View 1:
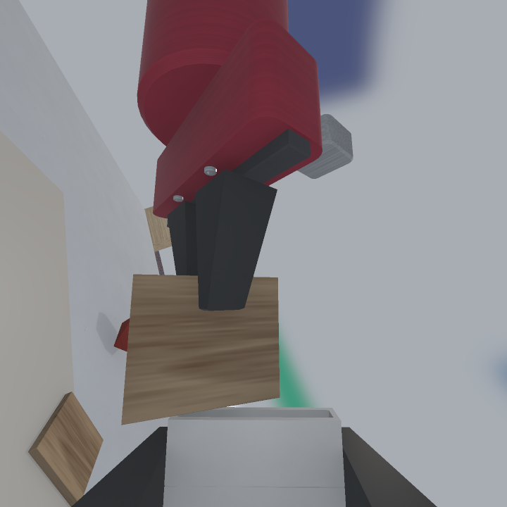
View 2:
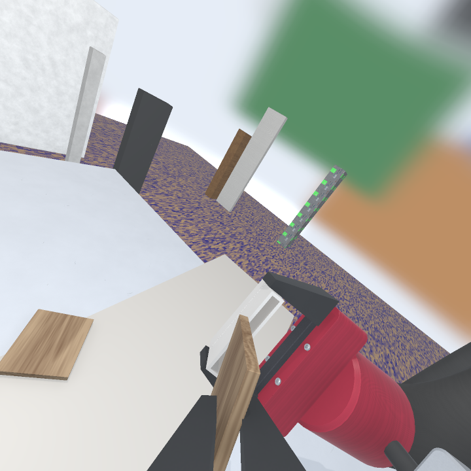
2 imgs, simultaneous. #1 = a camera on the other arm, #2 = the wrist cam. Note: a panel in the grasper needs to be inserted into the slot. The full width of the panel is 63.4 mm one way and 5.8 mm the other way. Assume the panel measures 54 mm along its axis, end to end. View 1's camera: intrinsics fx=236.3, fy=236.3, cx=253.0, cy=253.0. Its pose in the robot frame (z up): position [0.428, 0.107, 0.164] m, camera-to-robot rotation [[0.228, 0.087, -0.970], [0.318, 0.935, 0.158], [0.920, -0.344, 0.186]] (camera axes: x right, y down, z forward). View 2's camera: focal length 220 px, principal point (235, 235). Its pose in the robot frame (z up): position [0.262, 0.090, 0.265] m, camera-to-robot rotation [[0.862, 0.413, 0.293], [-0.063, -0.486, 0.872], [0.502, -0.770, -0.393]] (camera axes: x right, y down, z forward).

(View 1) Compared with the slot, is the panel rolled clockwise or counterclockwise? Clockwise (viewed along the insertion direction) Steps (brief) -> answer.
Across its leading end, its midline runs from (122, 421) to (277, 395)
Matched to the slot, that would run from (132, 406) to (284, 407)
So it's rolled about 21° counterclockwise
Answer: counterclockwise
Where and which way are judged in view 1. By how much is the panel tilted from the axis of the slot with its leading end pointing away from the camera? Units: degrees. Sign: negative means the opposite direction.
1
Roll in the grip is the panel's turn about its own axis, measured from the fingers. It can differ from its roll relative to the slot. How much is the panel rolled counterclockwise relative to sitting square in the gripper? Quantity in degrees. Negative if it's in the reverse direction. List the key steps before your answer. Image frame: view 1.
Across its leading end, its midline runs from (122, 421) to (277, 395)
Square in the fingers, that would run from (122, 435) to (265, 387)
So it's rolled about 18° clockwise
Answer: -18
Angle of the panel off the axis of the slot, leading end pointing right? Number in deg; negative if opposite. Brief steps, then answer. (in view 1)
Leading end at (208, 406)
30 mm back along its center line: (210, 331)
If it were straight, that would be at (210, 331)
The difference has a component of 0.1 px left
At about 2.31 px/mm, that's 0.1 / 2.31 = 0.0 mm
Its rear end leans asin(0.0 / 30) = 0° that way
Answer: 0
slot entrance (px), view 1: (254, 413)
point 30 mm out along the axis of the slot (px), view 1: (254, 338)
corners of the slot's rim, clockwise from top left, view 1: (180, 409), (328, 410), (333, 417), (175, 416)
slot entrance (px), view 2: (245, 335)
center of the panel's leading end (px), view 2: (227, 360)
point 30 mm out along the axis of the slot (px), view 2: (248, 363)
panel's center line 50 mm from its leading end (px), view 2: (228, 433)
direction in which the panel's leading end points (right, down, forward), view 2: [-0.04, -0.05, 1.00]
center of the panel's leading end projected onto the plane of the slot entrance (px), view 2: (227, 357)
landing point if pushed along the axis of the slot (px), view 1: (208, 414)
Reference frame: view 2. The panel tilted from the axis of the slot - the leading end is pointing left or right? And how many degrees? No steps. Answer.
left, 1 degree
